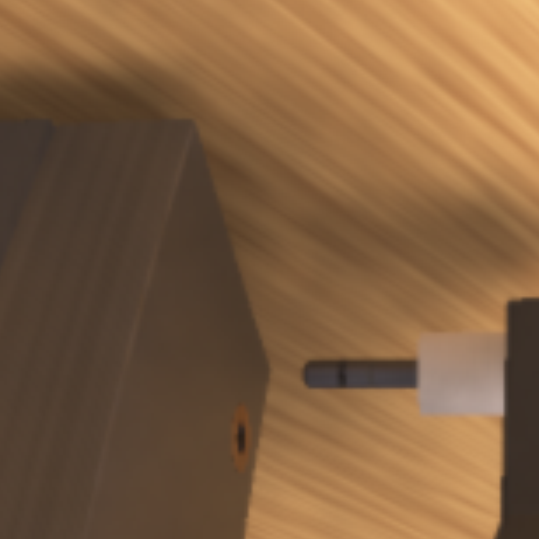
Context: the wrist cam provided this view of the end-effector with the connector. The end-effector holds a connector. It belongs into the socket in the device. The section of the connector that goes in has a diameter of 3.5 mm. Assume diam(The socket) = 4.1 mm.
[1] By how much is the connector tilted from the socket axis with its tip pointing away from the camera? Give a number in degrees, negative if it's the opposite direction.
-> 0
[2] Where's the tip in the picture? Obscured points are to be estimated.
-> (305, 374)
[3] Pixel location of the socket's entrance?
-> (240, 438)
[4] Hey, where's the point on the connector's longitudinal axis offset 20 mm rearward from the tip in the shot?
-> (472, 373)
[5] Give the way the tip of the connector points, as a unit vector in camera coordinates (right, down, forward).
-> [-1.00, 0.01, -0.02]
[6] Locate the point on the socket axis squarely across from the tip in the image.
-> (309, 439)
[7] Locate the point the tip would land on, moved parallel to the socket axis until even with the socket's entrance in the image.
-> (235, 373)
